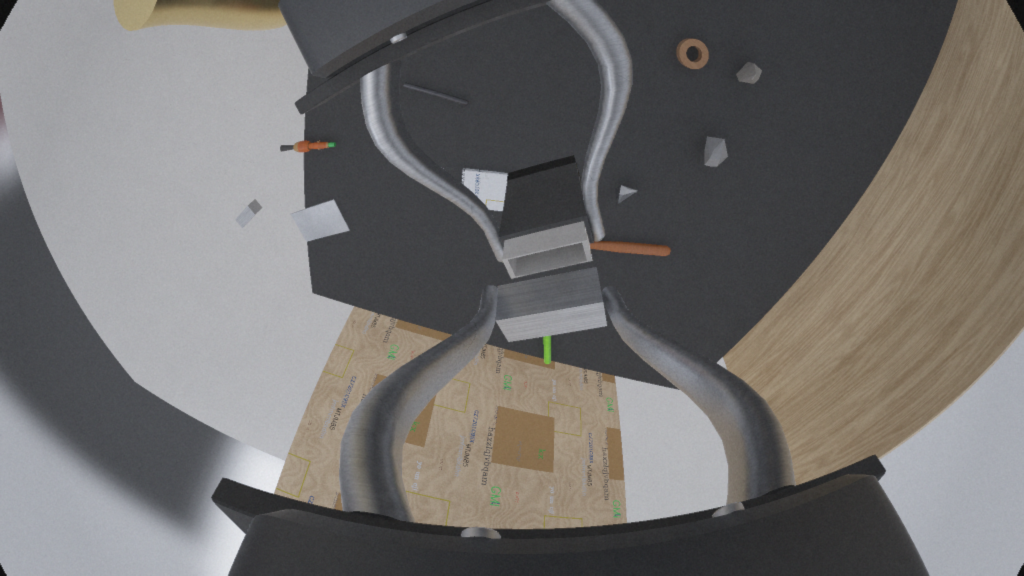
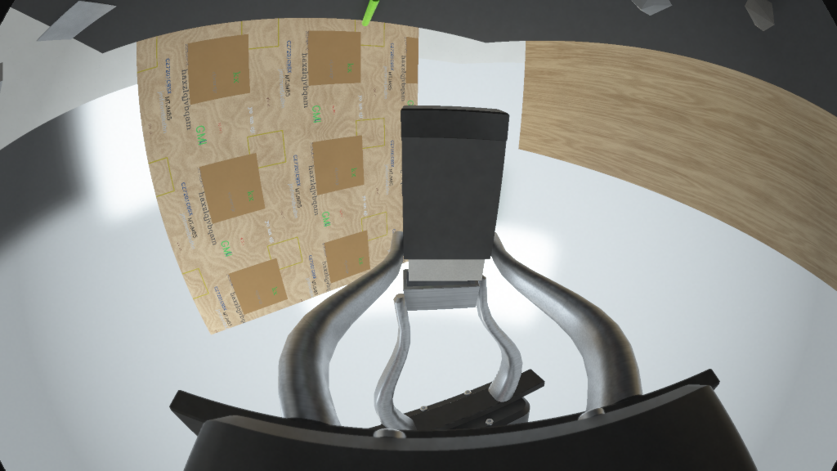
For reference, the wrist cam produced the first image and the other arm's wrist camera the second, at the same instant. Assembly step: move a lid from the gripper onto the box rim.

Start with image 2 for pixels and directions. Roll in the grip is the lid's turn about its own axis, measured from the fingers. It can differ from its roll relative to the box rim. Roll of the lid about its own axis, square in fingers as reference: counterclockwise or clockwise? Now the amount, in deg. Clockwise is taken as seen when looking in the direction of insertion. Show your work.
Across its leading end, its midline runs from (402, 278) to (477, 275)
Square in the fingers, that would run from (404, 286) to (473, 268)
So it's rolled about 17° counterclockwise
=> 17° counterclockwise
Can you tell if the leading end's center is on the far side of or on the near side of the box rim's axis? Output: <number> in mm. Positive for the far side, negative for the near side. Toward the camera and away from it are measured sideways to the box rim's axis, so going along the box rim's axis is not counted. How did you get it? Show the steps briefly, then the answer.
Image 2: leading end at (440, 277), box rim at (444, 273)
Image 1: leading end at (550, 288), box rim at (547, 260)
Let g be the gap along the axis, d the offset away from image 2's camera, and s the offset to the right in image 2
s ≈ -1.9 mm
In image 2 it looks 2.0 mm out along the axis: 0.8 g - 0.61 d - 0.01 s = 2.0
In image 1 it looks 10.8 mm out along the axis: 0.64 g + 0.72 d - 0.28 s = 10.8
Solving: g = 8.0 mm, d = 7.2 mm
=> 7.2
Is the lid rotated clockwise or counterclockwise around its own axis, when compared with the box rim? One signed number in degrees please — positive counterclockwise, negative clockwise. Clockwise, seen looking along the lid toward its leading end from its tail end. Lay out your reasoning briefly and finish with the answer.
Across its leading end, its midline runs from (402, 278) to (477, 275)
Matched to the box rim, that would run from (402, 277) to (477, 277)
So it's rolled about 3° clockwise
=> -3
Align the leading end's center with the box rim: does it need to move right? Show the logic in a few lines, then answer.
Leading end at (440, 277), box rim at (444, 273)
Gap along the axis ≈ 7.9 mm
Pushed straight on, it lands at (441, 264)
Its miss has a component of 4.0 px left
Scale that way ≈ 2.12 px/mm
Offset = 4.0 / 2.12 = 1.9 mm
=> yes
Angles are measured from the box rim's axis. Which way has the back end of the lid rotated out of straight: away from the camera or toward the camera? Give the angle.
Away from the camera, 6°
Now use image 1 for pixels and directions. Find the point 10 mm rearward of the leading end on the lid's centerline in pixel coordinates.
(551, 309)
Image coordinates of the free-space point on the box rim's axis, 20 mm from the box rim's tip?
(548, 297)
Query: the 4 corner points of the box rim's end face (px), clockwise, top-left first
(502, 259), (586, 239), (592, 260), (511, 278)
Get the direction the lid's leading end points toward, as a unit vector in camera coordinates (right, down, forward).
[0.01, -0.78, 0.63]
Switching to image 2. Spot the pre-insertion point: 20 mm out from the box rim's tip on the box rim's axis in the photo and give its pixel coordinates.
(442, 305)
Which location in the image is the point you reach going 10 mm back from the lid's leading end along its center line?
(439, 291)
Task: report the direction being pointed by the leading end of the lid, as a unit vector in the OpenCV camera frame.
[0.00, -0.79, -0.61]
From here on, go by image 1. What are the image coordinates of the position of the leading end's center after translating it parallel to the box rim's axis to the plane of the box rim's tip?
(549, 274)
